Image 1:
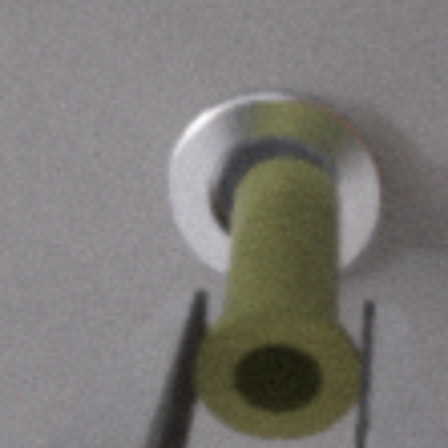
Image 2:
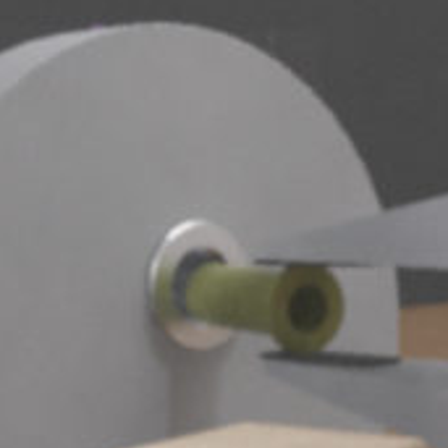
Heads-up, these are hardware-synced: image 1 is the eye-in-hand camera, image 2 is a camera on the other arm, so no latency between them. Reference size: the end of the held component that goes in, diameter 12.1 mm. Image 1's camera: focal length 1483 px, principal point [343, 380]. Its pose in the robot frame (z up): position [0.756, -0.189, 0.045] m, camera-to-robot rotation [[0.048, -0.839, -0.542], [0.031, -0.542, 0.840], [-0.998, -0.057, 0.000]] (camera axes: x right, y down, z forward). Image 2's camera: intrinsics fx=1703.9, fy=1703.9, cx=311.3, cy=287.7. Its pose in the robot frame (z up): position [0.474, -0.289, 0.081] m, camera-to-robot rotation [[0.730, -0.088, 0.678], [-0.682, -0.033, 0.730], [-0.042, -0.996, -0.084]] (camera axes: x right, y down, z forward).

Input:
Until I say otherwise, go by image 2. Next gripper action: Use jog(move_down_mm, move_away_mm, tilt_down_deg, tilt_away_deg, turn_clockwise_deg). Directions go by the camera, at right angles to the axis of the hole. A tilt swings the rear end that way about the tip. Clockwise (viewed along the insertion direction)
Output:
jog(-1.6, -0.6, -3, 7, 0)

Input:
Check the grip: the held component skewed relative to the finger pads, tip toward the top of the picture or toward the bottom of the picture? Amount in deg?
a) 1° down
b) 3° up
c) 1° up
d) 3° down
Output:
b
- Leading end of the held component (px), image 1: [287, 203]
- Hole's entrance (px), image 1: [274, 197]
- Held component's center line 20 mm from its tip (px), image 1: [281, 310]
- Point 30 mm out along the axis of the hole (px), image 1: [252, 330]
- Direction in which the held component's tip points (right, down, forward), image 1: [0.00, -0.64, 0.77]
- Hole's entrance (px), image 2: [202, 285]
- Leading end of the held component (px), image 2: [212, 294]
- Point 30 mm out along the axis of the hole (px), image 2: [308, 291]
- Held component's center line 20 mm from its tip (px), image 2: [272, 303]
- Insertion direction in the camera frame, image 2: [-0.68, -0.03, 0.73]
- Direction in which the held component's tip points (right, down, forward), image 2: [-0.59, -0.08, 0.81]
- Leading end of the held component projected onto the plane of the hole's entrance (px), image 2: [204, 294]
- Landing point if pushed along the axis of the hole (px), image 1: [289, 194]
